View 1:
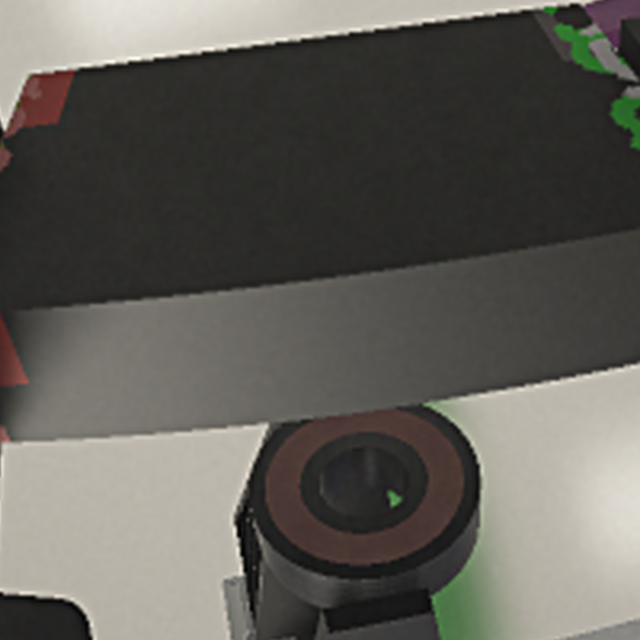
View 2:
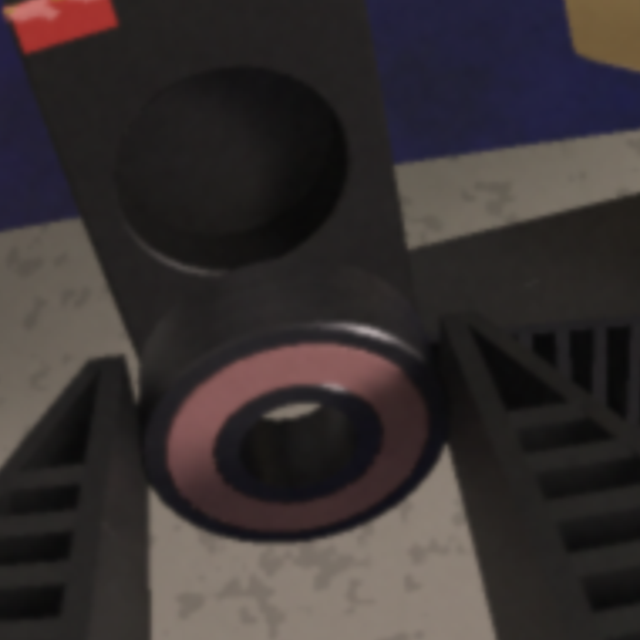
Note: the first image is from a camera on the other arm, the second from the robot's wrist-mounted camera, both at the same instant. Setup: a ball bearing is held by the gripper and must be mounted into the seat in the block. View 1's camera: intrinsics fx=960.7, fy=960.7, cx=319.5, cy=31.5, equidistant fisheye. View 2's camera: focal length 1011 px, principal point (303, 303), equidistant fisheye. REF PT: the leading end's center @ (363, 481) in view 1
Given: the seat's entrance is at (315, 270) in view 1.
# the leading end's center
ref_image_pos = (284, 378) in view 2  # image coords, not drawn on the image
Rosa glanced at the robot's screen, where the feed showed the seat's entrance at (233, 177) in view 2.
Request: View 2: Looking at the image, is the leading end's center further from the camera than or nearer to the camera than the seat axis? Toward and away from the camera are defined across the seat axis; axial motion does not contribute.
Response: Further
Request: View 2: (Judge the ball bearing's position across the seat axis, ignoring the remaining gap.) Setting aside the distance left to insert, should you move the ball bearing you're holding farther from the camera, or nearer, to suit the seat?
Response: Nearer
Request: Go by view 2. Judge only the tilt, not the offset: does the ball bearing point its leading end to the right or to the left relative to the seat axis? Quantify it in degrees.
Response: 3 degrees right
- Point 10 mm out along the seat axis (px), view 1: (326, 341)
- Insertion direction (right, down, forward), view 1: [-0.11, -0.90, -0.43]
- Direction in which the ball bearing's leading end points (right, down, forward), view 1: [-0.10, -0.88, -0.47]
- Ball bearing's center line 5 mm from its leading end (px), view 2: (292, 413)
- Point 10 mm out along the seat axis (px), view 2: (245, 220)
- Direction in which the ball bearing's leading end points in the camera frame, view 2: [-0.15, -0.61, 0.78]
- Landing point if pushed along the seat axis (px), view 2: (233, 190)
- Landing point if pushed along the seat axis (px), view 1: (335, 265)
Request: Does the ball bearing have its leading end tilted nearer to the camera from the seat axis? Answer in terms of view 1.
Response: Yes
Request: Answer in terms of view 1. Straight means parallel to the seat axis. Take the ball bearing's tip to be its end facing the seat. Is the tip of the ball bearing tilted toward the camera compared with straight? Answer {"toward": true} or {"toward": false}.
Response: {"toward": true}
